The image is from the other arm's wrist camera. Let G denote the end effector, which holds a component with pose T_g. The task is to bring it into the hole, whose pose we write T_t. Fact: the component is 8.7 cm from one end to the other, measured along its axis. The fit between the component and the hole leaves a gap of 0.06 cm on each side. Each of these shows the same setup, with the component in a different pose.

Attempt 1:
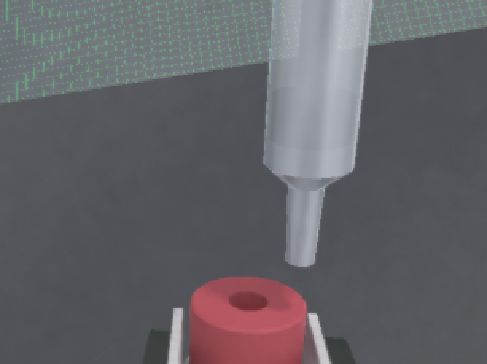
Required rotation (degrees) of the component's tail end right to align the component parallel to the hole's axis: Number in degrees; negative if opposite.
0
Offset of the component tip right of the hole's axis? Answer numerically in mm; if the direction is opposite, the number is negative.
7.1
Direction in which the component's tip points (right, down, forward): [0.02, 0.92, 0.39]

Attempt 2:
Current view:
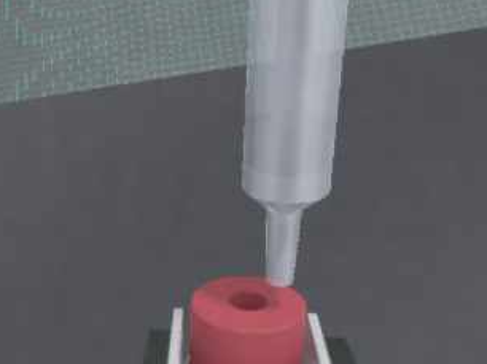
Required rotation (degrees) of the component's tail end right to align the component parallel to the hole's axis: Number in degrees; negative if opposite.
0
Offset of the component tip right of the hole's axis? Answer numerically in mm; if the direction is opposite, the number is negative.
4.4
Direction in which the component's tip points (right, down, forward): [0.02, 0.92, 0.40]

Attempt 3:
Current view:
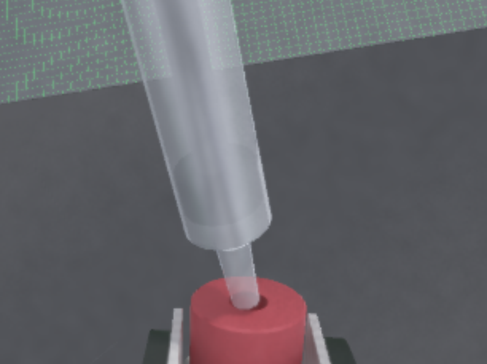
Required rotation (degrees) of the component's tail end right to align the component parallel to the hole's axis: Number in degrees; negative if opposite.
12
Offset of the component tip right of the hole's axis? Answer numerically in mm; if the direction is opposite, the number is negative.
-0.4
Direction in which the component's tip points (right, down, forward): [0.26, 0.79, 0.56]

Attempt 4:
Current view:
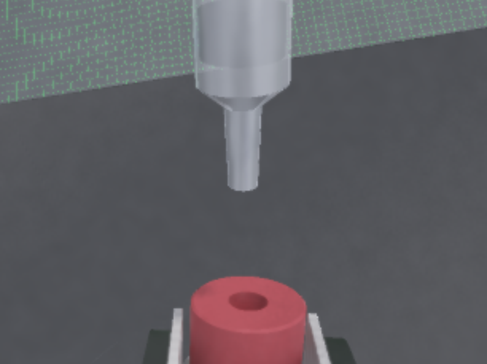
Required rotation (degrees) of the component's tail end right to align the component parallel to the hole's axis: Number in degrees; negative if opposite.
3
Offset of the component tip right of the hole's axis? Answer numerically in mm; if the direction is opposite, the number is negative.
-1.6
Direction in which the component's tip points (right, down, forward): [0.08, 0.87, 0.48]
